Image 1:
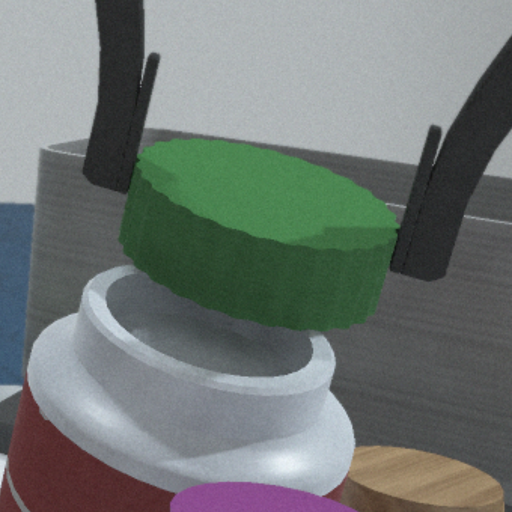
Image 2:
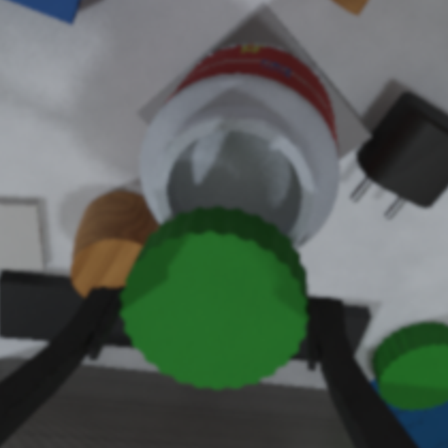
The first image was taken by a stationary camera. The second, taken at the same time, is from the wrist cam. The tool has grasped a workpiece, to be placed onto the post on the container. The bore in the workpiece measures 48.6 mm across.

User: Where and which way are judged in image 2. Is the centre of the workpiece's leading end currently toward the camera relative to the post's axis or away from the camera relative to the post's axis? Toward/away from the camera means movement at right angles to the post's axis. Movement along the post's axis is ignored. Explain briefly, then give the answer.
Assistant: Image 2: leading end at [221, 284], post at [234, 196]
Image 1: leading end at [245, 265], post at [208, 320]
Let g be the gap along the axis, d the offset away from image 2's camera, and s the offset to the right in image 2
s ≈ 2.9 mm
In image 2 it looks 27.3 mm out along the axis: 0.41 g + 0.91 d - 0.02 s = 27.3
In image 1 it looks 13.2 mm out along the axis: 0.91 g + 0.41 d + 0.1 s = 13.2
Solving: g = 0.8 mm, d = 29.7 mm
So: Away

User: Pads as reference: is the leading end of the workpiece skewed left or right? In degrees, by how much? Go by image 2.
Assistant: 0 degrees

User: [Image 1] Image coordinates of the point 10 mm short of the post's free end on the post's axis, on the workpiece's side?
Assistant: [220, 273]

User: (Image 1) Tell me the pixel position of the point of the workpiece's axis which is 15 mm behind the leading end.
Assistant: [262, 199]

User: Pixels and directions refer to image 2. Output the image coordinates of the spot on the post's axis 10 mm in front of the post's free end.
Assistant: [230, 210]

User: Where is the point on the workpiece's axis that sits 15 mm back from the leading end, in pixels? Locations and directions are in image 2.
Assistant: [215, 311]

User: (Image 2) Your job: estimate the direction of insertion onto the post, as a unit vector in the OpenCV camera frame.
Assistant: [0.02, -0.44, 0.90]

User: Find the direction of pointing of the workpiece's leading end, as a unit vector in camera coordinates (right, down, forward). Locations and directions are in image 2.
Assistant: [0.02, -0.44, 0.90]

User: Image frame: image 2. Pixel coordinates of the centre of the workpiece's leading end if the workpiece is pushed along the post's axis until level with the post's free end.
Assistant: [222, 283]

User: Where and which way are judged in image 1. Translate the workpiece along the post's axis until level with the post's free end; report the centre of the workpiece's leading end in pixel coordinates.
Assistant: [244, 269]
